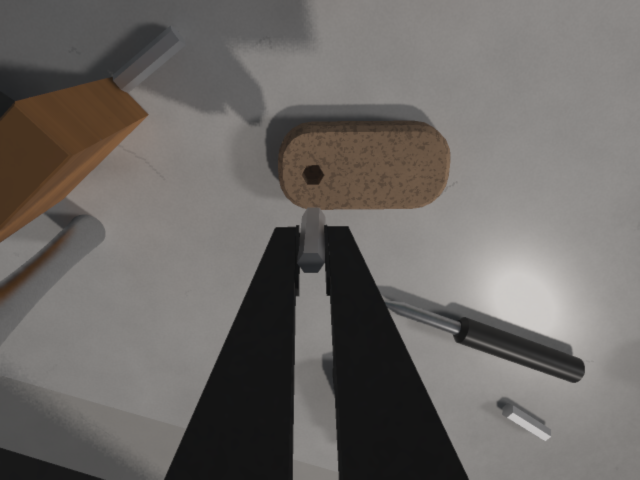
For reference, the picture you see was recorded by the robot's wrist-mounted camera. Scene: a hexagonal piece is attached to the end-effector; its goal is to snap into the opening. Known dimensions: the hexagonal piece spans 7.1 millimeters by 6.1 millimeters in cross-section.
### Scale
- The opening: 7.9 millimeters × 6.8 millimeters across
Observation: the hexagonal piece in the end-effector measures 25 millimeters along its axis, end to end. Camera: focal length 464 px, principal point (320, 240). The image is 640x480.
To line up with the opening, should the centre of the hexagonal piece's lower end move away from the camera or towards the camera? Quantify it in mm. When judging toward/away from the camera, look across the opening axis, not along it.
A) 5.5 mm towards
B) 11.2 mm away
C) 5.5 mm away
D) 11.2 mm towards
A
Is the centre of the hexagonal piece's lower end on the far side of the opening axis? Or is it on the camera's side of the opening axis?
Far side
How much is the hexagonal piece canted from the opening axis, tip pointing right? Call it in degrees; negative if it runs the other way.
1
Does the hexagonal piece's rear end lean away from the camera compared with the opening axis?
Yes
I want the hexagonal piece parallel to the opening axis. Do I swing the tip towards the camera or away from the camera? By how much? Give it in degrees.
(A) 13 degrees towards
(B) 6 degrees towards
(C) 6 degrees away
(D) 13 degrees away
C
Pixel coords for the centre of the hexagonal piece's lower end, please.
(313, 216)
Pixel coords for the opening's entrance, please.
(312, 175)
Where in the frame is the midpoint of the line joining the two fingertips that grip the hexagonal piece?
(311, 233)
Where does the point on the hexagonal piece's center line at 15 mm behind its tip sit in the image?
(312, 242)
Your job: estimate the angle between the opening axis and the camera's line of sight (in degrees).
17
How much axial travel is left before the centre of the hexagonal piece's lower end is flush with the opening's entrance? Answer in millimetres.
24.5 mm
